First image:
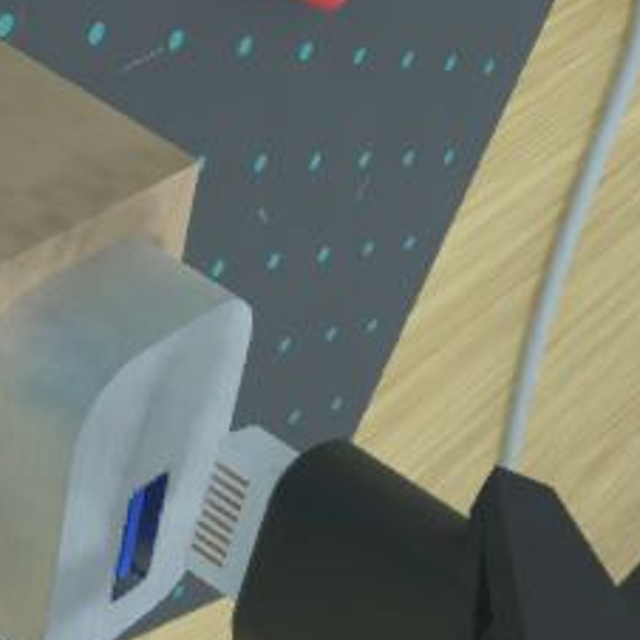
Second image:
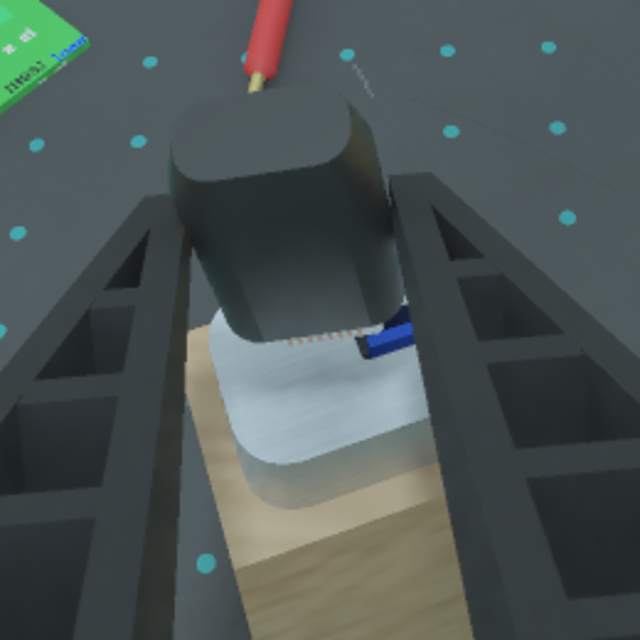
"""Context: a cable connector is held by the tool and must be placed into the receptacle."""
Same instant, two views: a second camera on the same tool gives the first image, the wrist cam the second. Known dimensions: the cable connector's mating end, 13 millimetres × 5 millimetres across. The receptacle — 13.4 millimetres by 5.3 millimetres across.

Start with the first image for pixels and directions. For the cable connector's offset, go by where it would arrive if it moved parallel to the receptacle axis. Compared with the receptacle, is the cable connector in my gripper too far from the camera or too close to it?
It's too close to the camera.
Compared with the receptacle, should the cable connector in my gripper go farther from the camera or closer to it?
It should go farther from the camera.
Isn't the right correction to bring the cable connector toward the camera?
No
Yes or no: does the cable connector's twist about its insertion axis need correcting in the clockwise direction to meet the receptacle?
No
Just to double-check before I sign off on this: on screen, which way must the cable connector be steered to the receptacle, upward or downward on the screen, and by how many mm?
Downward, 6.7 mm
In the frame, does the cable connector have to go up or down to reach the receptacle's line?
It has to go down in the frame.
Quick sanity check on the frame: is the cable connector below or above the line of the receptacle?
Above
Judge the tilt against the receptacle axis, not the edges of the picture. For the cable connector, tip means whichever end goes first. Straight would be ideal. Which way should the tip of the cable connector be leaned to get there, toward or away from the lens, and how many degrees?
Toward the lens, 9°
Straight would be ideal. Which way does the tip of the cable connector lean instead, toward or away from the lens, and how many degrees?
Away from the lens, 9°
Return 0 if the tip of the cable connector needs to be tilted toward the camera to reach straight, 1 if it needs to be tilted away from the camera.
0
